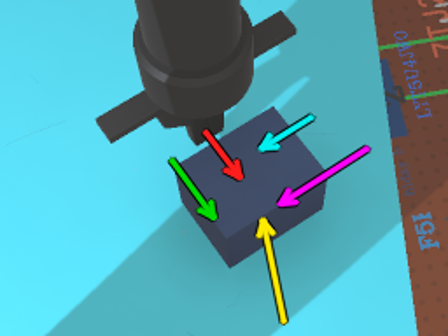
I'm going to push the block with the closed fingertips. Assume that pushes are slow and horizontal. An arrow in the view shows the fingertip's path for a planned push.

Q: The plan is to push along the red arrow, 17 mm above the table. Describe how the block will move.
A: It slides along with almost no turn.

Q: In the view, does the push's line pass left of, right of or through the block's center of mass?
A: Through it

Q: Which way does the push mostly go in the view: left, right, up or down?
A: down

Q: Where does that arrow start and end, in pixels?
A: From [205, 132] to [239, 176]
